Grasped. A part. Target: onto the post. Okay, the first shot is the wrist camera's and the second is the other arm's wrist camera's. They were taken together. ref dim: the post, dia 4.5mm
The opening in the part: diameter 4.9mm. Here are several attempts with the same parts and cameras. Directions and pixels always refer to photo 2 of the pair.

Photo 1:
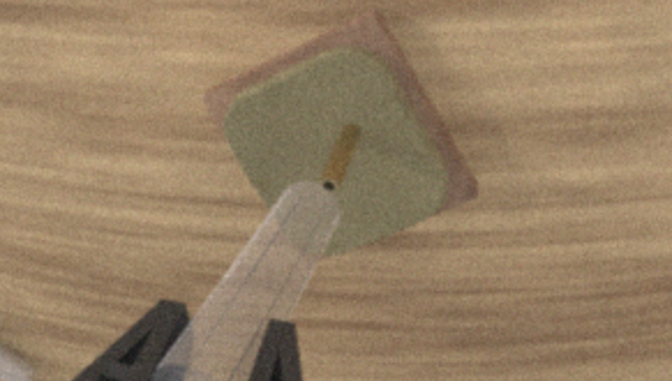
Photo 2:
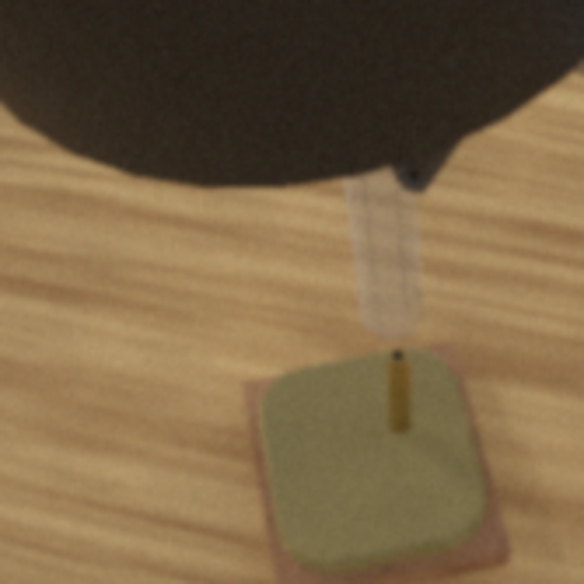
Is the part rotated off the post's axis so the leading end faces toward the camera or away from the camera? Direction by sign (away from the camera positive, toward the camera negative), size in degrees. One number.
-3

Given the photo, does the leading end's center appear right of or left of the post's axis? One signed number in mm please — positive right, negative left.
-0.6

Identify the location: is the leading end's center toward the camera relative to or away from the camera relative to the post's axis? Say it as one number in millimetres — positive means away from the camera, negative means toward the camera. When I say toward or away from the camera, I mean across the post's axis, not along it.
+1.5
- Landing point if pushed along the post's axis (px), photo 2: (394, 348)
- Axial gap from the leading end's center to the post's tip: 10.8 mm

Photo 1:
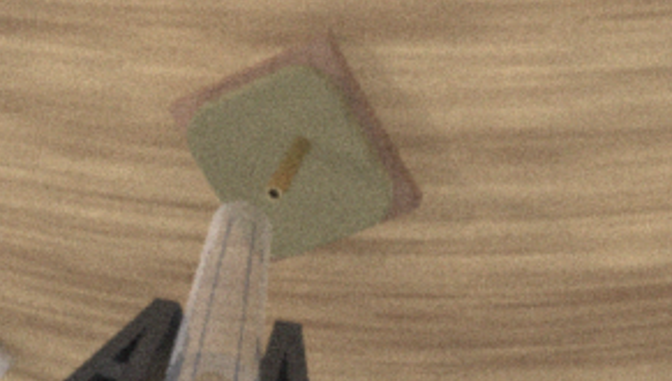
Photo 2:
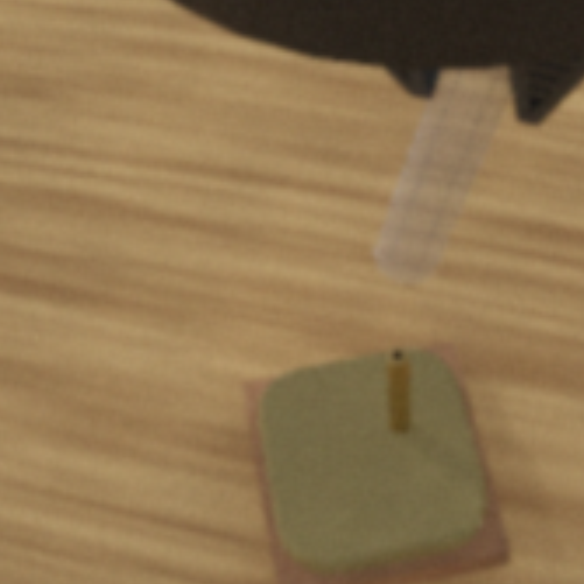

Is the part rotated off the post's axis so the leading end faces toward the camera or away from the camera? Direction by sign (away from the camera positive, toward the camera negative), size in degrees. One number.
-5

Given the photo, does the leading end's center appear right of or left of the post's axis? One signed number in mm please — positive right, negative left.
+1.5

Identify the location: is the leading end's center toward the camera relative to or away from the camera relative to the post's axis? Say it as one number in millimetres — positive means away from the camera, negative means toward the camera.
+4.2
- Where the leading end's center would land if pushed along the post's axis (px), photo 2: (406, 334)
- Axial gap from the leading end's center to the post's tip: 22.6 mm
